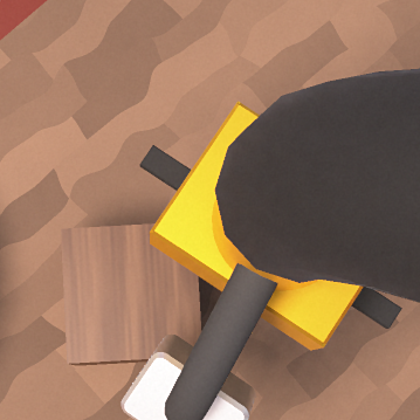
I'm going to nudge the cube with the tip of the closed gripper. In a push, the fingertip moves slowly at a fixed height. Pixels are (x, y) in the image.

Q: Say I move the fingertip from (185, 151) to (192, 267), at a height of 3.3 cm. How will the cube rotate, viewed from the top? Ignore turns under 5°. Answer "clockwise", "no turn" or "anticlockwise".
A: clockwise

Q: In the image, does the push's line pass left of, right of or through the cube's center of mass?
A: Right of it

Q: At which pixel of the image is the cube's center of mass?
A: (132, 297)

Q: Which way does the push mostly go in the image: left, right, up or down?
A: down
